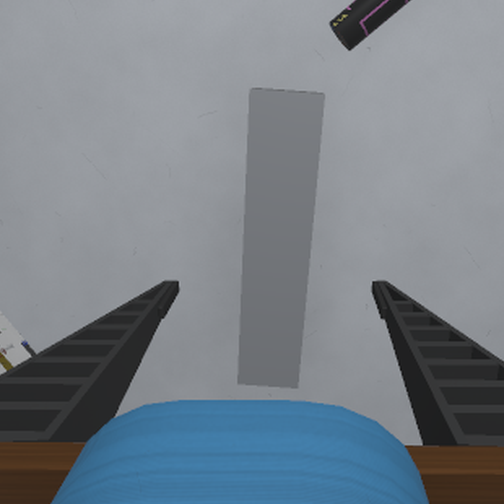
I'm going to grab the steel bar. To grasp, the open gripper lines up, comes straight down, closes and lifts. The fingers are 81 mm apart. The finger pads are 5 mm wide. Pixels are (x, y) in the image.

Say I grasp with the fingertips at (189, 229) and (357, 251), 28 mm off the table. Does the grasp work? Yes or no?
No
